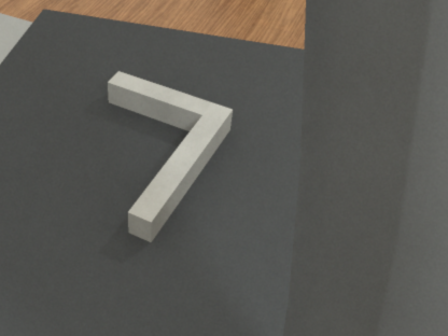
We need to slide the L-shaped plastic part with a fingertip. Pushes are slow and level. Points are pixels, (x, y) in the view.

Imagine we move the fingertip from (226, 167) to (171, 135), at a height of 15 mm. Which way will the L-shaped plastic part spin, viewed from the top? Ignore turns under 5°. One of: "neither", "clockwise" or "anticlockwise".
neither
